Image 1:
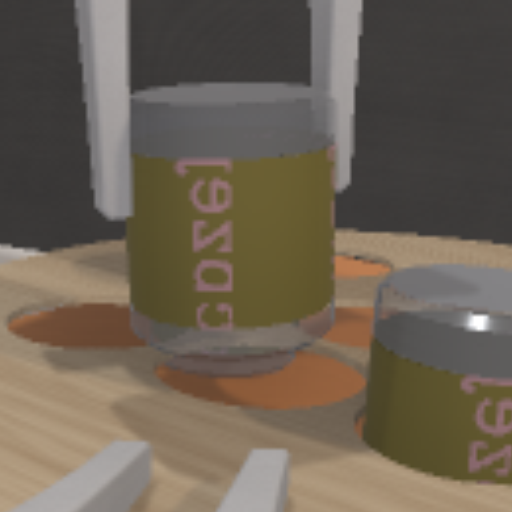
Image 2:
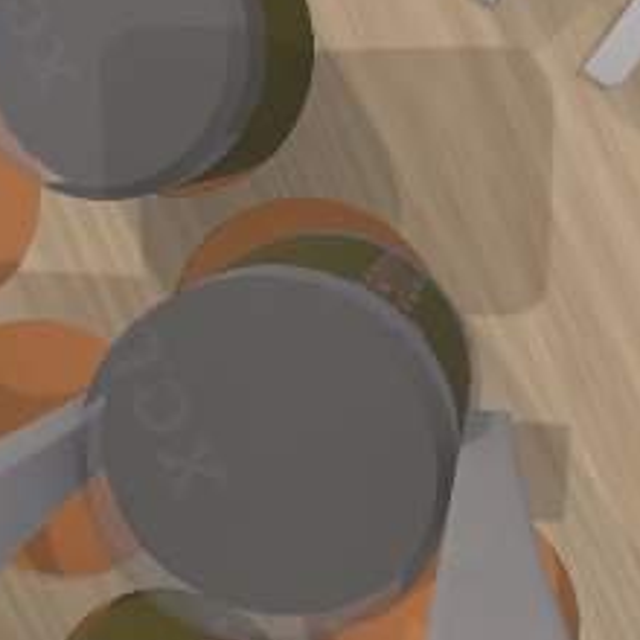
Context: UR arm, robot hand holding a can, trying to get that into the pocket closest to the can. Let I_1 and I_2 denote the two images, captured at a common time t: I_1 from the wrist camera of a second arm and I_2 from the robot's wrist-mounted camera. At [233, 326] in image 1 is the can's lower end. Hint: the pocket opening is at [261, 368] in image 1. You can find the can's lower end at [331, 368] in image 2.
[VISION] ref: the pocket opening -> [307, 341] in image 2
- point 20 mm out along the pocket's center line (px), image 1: [266, 279]
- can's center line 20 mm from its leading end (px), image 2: [308, 402]
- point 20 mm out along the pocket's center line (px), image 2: [270, 371]
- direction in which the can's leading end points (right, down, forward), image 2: [0.07, -0.16, 0.99]
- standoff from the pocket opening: 9.6 mm
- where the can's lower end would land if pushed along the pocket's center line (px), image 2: [346, 354]
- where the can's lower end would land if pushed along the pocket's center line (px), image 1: [231, 369]
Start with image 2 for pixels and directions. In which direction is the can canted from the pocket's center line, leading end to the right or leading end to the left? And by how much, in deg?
5° left
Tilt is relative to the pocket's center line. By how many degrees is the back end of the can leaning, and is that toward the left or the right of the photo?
5°, toward the right.
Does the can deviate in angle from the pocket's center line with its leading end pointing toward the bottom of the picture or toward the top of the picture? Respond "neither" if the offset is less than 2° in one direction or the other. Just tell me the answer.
neither
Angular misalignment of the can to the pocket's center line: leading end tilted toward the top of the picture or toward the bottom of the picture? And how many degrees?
1° down
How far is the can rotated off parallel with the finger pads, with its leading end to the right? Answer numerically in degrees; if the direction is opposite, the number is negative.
0
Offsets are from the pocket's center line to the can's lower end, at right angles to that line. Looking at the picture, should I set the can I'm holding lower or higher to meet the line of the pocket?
higher
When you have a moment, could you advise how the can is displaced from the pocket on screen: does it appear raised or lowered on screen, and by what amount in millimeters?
Lowered, 1.9 mm
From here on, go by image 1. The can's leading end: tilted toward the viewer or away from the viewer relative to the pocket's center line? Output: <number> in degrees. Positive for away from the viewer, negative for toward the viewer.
+4
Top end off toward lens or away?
toward
